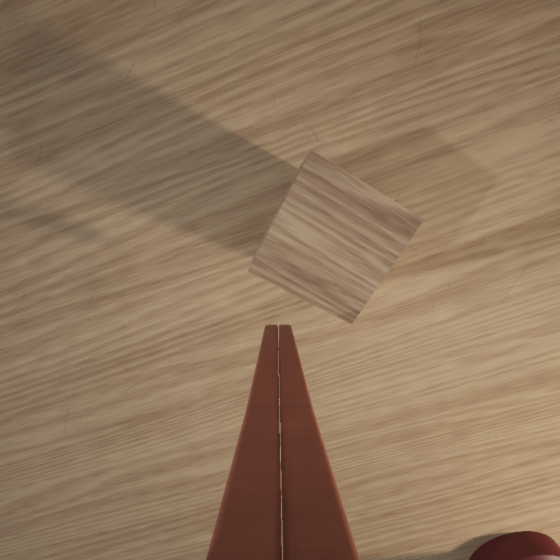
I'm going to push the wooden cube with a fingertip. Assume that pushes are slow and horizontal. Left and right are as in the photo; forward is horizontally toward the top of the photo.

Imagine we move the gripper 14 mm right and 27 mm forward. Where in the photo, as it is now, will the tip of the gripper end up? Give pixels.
(308, 276)

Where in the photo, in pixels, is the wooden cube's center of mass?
(322, 237)

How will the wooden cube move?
It slides along with almost no turn.

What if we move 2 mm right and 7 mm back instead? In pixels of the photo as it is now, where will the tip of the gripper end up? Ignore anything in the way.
(282, 340)

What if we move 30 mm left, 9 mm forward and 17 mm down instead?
(223, 299)

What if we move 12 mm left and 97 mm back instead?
(259, 470)
